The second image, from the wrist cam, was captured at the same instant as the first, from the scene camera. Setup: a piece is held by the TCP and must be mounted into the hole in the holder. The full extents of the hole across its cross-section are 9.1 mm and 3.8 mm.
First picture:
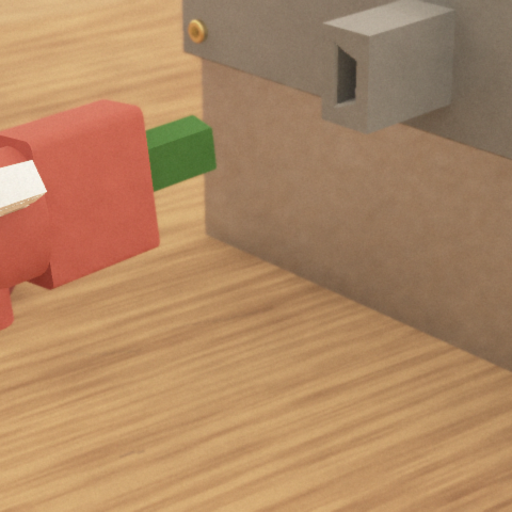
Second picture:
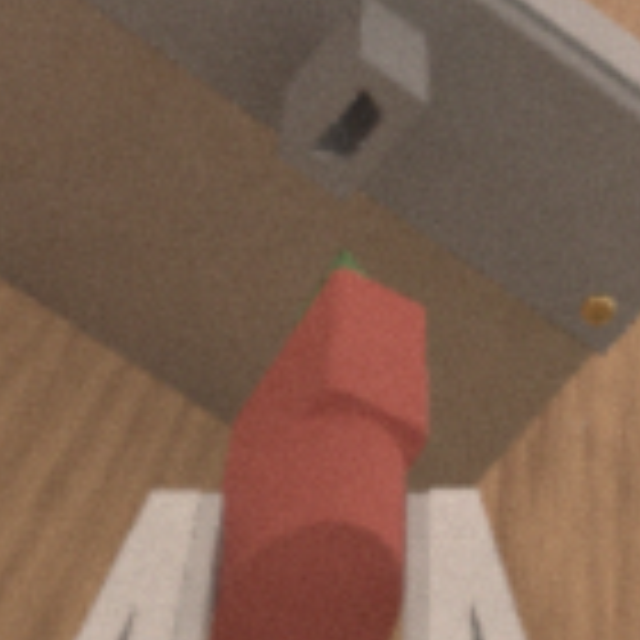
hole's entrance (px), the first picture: x=344, y=78
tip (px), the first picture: x=206, y=146
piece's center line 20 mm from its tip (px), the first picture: x=90, y=187
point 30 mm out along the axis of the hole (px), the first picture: x=193, y=128
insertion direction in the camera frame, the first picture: [0.74, -0.30, 0.60]
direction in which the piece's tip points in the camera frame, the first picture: [0.74, -0.31, 0.59]
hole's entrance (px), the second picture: x=351, y=130
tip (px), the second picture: x=335, y=289
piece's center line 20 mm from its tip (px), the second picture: x=324, y=417
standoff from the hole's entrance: 28.7 mm
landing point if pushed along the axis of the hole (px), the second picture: x=345, y=153
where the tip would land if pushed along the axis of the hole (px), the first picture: x=350, y=97
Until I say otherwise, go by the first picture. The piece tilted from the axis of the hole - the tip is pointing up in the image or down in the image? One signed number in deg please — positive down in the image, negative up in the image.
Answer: -1
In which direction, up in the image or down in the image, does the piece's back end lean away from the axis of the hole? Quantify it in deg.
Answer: 1° down
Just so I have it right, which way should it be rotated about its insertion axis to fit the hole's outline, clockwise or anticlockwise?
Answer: Clockwise
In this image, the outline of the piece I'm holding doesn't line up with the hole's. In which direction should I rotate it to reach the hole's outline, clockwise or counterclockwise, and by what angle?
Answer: Clockwise, 7°.
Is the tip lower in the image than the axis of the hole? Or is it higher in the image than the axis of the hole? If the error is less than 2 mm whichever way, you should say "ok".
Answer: lower
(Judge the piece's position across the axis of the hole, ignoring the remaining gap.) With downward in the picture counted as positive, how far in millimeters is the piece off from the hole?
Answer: +2.9 mm
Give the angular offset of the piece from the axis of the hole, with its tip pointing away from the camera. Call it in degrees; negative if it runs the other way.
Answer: 0
